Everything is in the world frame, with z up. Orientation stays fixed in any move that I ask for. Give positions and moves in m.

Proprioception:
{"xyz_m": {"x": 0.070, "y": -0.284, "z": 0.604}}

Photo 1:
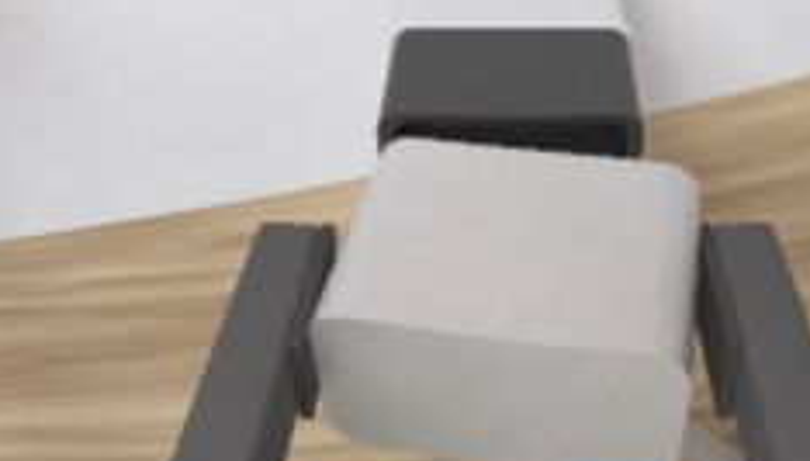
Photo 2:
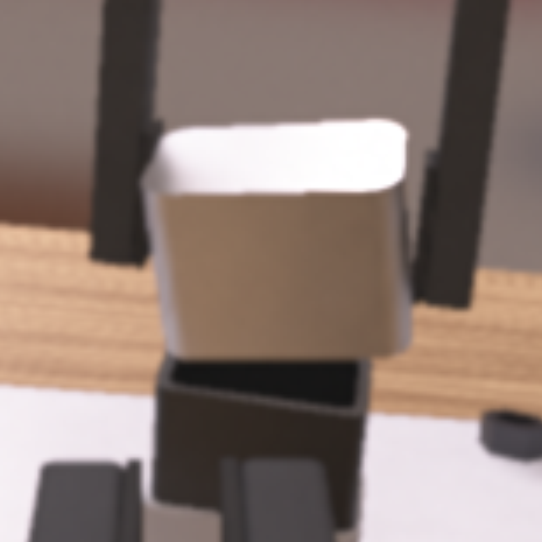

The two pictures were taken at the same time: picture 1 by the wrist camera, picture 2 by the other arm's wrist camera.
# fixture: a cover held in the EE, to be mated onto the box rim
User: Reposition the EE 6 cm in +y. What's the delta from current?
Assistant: {"x": 0.000, "y": 0.060, "z": 0.000}
